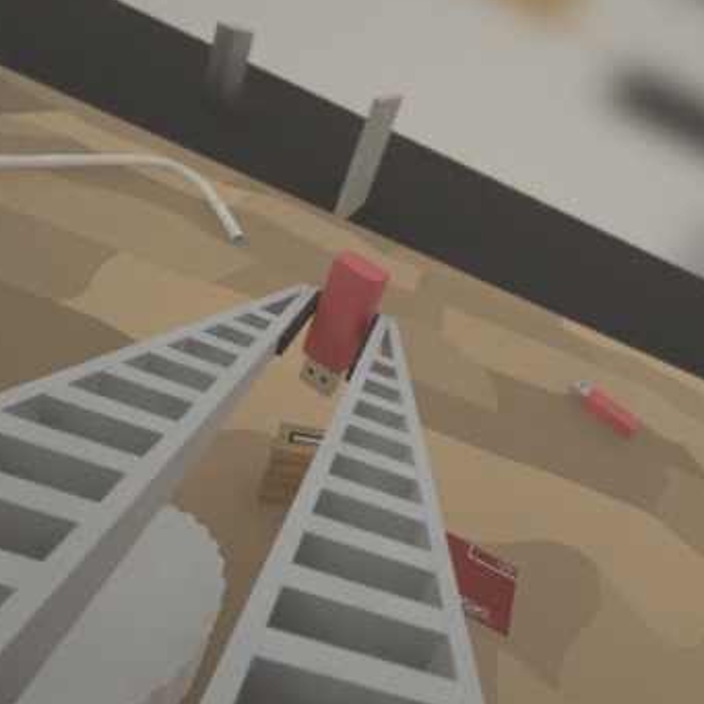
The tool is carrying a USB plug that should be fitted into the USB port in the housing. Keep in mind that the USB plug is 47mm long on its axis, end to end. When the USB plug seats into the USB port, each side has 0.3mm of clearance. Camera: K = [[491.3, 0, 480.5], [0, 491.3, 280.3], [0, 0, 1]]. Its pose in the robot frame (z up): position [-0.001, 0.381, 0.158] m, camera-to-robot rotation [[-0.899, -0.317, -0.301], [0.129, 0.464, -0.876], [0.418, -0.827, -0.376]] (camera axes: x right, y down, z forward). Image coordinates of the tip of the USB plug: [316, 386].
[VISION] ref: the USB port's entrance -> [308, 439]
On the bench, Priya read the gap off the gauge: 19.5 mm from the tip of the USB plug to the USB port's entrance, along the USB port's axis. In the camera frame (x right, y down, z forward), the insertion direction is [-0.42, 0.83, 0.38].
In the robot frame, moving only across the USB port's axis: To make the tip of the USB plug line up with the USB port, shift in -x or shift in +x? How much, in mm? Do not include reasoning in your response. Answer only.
4 mm -x
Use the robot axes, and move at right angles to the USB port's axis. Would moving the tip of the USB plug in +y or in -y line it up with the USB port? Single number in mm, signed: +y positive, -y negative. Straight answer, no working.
+4
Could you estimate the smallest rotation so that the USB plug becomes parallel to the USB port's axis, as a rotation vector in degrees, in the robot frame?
[-1, 0, 0]
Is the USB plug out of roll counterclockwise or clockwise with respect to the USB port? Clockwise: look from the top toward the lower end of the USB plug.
clockwise
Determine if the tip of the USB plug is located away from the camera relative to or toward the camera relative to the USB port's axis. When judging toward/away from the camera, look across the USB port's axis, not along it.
away
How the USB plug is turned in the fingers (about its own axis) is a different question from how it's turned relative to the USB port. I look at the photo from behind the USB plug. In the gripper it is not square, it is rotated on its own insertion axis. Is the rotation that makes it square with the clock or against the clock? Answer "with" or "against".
against
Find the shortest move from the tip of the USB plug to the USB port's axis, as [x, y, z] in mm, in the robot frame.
[-3.7, 4.1, 0.0]
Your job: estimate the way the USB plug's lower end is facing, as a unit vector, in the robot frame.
[0.00, 0.01, -1.00]
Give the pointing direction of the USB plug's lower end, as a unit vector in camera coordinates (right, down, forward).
[-0.41, 0.83, 0.37]
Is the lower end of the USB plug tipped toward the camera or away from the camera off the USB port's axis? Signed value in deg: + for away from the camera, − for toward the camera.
-1
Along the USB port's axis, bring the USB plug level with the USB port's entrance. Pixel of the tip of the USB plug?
[299, 428]
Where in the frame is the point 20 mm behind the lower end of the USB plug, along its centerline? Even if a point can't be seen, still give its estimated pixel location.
[335, 337]
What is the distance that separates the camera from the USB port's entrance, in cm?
18.3 cm
